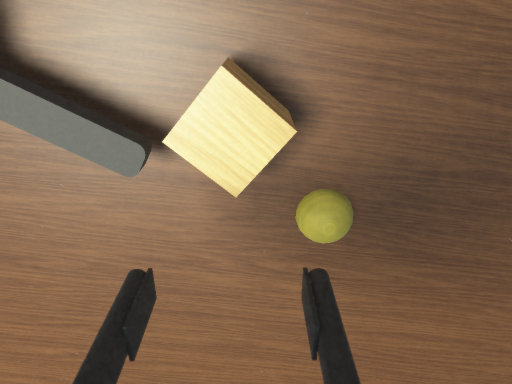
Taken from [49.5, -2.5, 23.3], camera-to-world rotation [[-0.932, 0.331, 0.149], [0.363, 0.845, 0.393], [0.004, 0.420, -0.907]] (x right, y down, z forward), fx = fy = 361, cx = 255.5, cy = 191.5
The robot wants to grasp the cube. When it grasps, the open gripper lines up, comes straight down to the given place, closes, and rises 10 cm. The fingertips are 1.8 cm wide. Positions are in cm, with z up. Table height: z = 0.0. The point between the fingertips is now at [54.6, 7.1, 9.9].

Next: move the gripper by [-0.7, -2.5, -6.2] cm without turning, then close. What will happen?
It slips out as the fingers close.

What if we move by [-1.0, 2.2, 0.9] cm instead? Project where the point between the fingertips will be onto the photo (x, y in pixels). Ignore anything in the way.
[266, 324]

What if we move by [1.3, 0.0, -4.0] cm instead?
[211, 243]

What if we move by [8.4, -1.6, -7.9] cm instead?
[113, 225]

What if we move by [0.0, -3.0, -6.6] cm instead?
[215, 173]

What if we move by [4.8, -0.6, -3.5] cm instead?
[149, 259]

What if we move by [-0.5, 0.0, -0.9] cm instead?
[238, 267]

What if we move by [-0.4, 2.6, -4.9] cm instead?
[256, 259]
